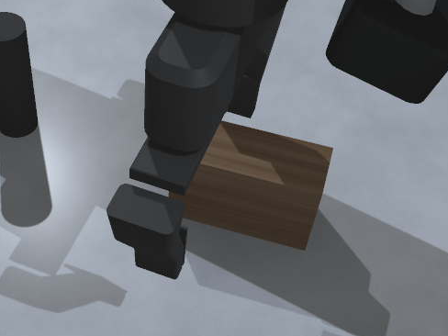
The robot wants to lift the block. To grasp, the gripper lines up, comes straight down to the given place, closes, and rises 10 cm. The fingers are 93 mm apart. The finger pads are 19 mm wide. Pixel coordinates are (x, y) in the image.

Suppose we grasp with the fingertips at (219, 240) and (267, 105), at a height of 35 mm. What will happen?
It's held firmly, and lifts cleanly.
